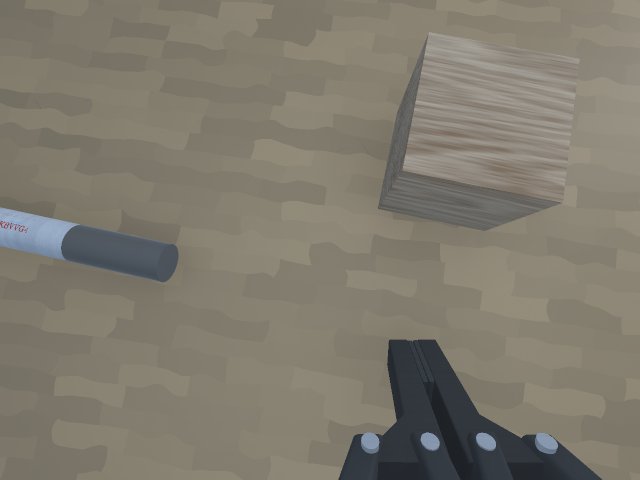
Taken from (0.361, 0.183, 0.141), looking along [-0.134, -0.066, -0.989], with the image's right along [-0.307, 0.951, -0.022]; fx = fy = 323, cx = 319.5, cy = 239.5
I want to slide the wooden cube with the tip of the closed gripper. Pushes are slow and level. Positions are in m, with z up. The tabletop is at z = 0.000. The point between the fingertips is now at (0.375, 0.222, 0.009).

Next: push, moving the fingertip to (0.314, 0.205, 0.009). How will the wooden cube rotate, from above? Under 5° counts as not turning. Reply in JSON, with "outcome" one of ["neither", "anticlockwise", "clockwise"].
{"outcome": "clockwise"}

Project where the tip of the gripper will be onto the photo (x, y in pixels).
(412, 194)

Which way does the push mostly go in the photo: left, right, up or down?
up

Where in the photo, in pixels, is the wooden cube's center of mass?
(461, 147)

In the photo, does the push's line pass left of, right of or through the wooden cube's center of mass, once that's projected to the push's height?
Left of it
